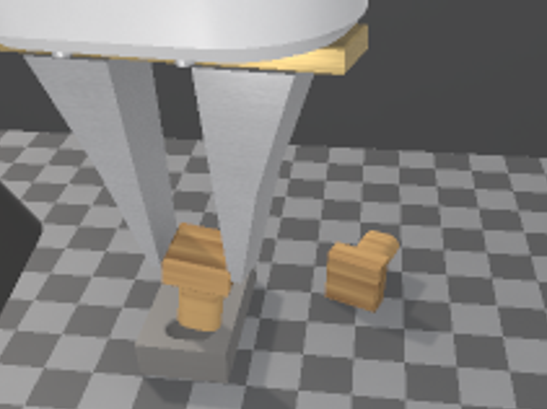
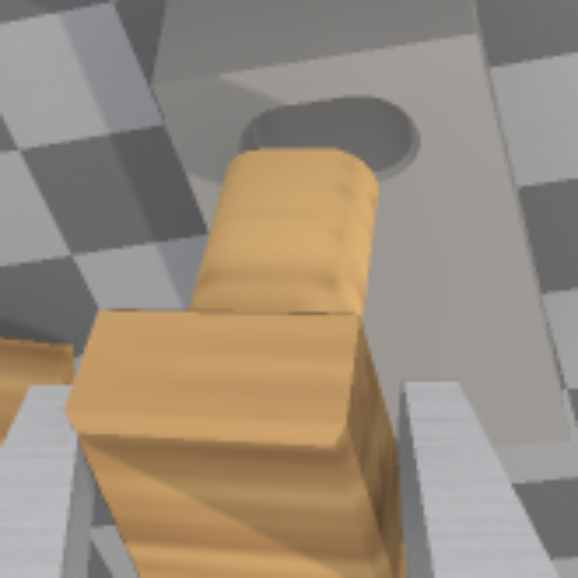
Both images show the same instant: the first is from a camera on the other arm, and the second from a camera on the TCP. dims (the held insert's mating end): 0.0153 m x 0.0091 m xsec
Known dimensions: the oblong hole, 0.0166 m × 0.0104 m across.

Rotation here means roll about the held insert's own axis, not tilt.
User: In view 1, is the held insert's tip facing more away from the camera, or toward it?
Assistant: away
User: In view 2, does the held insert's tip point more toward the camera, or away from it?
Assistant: away
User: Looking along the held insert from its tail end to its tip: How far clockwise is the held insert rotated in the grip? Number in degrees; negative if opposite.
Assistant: -13
